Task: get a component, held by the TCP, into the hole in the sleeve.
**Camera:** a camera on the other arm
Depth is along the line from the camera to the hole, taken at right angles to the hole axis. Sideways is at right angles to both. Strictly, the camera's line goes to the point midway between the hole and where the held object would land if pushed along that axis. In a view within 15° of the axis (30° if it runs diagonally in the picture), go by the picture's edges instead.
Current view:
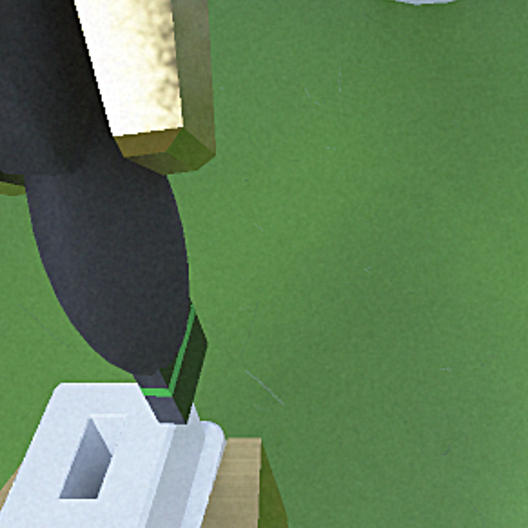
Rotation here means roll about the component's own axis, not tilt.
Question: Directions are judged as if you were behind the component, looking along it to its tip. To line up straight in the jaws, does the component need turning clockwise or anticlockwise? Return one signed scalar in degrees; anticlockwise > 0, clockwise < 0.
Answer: 15
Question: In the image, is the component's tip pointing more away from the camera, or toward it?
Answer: Away
